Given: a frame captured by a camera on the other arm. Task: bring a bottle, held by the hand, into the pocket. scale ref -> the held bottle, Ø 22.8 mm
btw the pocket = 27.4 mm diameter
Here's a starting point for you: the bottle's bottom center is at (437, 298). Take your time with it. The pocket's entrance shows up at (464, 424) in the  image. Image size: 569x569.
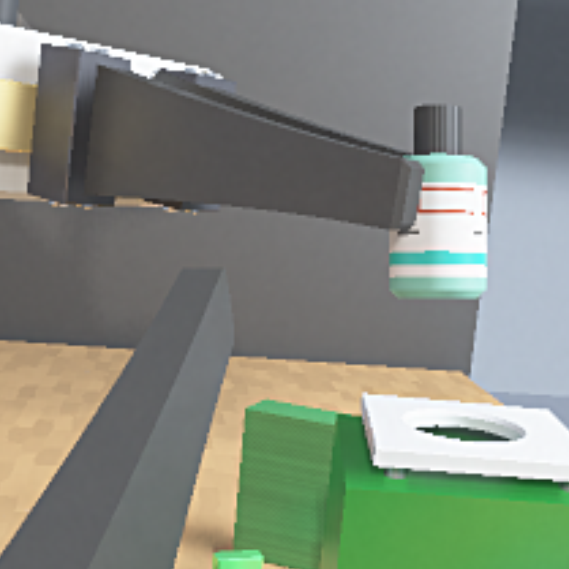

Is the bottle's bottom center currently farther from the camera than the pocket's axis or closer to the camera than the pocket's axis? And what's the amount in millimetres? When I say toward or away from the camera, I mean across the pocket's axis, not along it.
Can't tell exactly from this view: probably between 4.0 mm closer and 8.0 mm farther. I'd look again from closer, or from another side.

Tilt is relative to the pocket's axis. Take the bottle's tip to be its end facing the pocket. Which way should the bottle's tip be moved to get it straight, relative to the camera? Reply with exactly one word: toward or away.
away

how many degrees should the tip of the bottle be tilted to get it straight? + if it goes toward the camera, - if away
-6°
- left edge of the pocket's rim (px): (407, 417)
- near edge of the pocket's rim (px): (463, 439)
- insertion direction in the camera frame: [-0.12, 0.98, 0.15]
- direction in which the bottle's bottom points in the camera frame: [0.00, 1.00, 0.04]

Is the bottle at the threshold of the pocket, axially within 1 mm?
no
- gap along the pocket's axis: 28.7 mm
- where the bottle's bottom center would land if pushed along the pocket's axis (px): (423, 415)
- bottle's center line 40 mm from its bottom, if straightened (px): (457, 127)
